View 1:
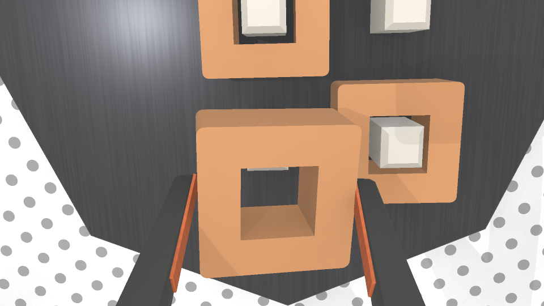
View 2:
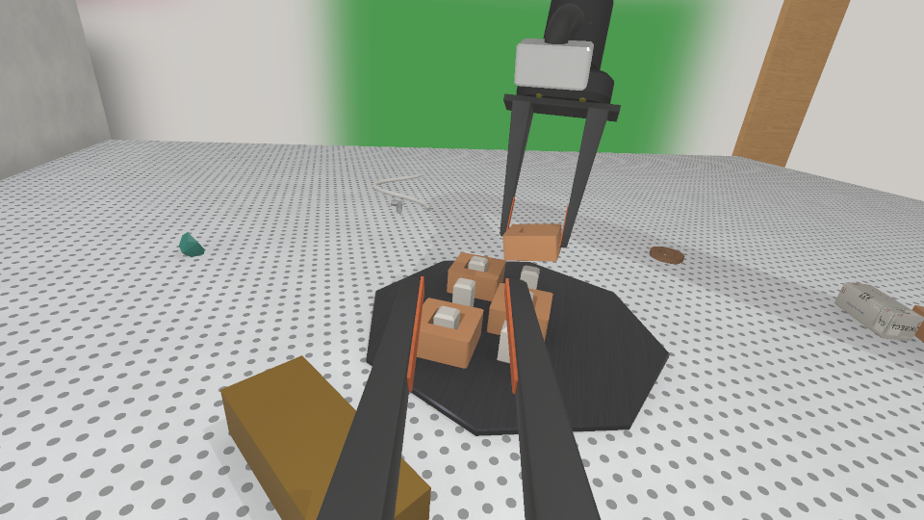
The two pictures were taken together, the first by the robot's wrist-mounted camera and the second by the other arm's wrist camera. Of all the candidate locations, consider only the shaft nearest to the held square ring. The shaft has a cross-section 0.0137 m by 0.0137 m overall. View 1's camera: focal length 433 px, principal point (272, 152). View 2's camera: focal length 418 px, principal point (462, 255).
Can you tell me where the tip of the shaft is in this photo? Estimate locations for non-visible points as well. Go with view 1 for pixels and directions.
(267, 151)
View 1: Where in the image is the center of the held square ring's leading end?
(266, 175)
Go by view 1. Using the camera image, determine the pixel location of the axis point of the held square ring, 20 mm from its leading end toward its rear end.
(279, 203)
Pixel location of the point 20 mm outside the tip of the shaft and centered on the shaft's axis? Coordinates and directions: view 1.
(265, 167)
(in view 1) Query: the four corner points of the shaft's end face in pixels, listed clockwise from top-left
(251, 137), (281, 136), (282, 165), (252, 166)
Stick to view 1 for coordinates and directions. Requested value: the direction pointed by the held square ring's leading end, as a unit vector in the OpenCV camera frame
[-0.17, -0.31, 0.94]
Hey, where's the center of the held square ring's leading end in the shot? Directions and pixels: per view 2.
(533, 253)
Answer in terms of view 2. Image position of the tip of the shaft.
(531, 268)
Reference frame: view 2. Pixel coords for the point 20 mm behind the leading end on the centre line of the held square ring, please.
(533, 229)
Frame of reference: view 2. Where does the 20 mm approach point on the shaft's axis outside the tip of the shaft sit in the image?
(534, 246)
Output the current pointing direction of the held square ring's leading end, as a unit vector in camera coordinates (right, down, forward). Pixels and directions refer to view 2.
[0.07, 0.96, 0.28]
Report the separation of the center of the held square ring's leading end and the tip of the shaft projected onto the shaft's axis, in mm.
11.6 mm
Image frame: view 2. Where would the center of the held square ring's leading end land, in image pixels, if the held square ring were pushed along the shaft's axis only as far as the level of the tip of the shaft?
(531, 266)
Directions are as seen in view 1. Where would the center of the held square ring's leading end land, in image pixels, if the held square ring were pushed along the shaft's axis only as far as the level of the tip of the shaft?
(267, 166)
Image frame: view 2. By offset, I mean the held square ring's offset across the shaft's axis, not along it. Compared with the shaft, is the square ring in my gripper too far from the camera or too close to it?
It's too far from the camera.
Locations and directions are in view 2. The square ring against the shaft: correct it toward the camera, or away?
toward the camera
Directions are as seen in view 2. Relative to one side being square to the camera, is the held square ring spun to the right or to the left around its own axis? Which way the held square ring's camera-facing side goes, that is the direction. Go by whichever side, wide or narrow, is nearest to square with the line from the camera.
Left
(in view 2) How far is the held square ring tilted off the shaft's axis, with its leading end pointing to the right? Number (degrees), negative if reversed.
10
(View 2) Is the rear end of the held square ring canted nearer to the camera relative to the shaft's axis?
No
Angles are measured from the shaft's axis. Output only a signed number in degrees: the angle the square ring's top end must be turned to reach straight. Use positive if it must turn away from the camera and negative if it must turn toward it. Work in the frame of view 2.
-6
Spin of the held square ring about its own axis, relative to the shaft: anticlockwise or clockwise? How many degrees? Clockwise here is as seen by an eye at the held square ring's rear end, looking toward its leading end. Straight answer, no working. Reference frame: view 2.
Clockwise, 2°
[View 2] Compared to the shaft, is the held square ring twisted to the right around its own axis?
No
